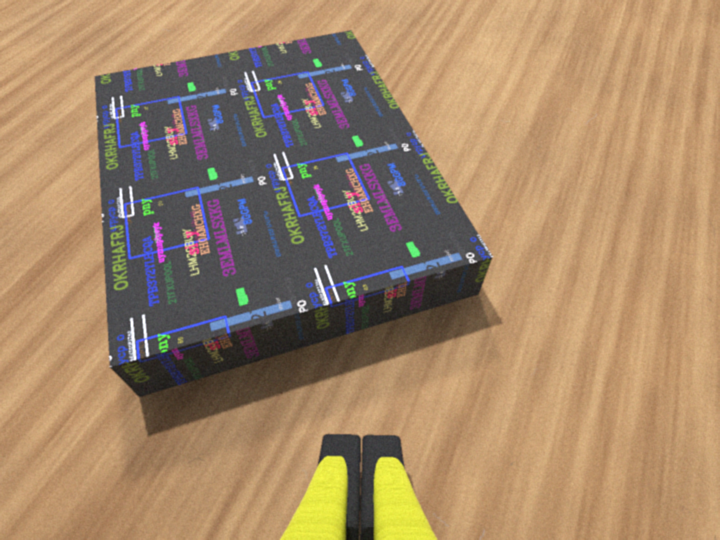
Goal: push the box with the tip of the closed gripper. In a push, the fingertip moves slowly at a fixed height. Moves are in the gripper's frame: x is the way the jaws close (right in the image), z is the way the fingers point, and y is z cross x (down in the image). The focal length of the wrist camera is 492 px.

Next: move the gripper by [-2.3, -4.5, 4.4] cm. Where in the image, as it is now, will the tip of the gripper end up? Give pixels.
[294, 254]

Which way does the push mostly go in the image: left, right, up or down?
up

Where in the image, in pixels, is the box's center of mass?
[267, 174]

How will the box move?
It slides along with almost no turn.

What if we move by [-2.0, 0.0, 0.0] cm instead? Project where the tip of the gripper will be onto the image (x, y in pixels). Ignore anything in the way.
[280, 455]
